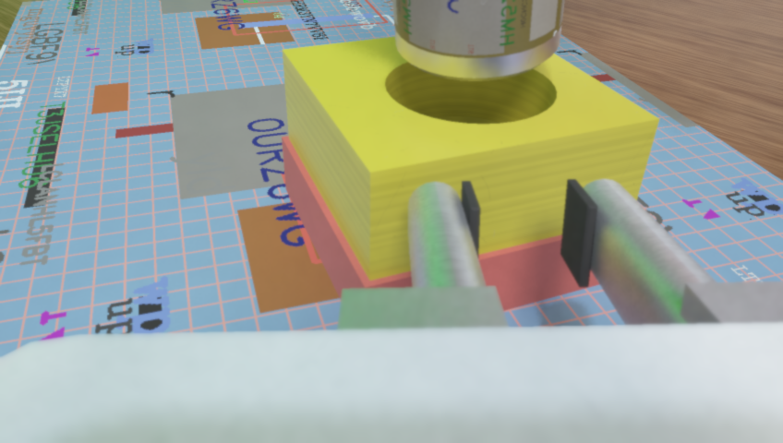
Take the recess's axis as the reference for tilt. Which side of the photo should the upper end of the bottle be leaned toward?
The right.
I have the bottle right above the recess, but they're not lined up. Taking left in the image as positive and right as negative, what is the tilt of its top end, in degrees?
4.1°
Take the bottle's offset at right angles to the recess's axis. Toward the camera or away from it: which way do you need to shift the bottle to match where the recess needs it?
Toward
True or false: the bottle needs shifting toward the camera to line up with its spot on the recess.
True
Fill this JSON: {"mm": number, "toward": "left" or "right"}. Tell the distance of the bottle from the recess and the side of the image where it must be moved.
{"mm": 1, "toward": "left"}
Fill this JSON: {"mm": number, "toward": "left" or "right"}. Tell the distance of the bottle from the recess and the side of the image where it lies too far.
{"mm": 1, "toward": "right"}
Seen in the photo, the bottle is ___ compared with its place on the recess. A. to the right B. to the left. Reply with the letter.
A
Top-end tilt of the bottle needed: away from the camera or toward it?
The top end needs tilting 7.2° away from the camera.
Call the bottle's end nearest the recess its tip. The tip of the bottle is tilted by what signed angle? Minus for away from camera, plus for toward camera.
-7.2°
